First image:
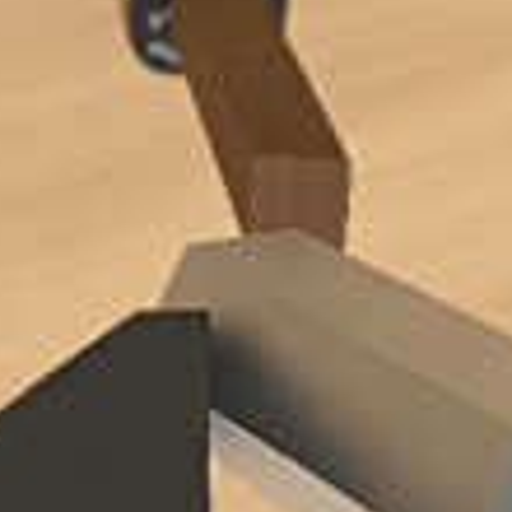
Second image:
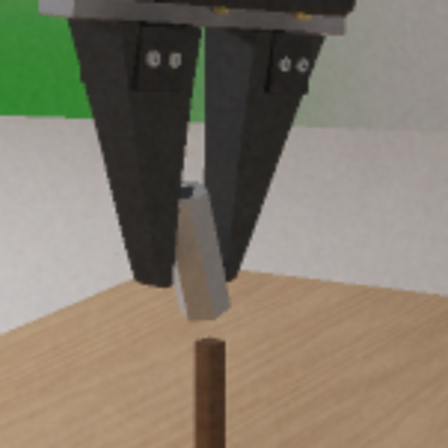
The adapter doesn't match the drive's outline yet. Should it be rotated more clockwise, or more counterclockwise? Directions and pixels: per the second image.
It should be rotated more clockwise.
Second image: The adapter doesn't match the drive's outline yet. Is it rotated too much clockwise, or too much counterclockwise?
It's rotated too much counterclockwise.
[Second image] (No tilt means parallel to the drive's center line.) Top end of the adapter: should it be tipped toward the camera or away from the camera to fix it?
away
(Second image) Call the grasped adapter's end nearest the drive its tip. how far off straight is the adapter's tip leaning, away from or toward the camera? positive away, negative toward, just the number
+18°
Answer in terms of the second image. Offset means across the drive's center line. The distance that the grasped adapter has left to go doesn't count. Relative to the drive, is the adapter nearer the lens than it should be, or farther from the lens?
Farther
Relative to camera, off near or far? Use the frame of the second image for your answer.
Far
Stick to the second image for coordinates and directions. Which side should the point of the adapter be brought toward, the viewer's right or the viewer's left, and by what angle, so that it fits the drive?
The viewer's left, 10°
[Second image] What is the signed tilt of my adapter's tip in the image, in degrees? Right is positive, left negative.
10°
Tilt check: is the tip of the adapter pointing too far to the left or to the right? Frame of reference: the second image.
right
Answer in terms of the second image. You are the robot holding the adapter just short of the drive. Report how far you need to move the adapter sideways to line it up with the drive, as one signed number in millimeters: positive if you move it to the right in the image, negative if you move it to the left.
+1.4 mm
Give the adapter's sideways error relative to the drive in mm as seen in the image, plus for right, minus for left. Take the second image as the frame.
-1.4 mm
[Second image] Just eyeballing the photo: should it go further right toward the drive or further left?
It should go further right.
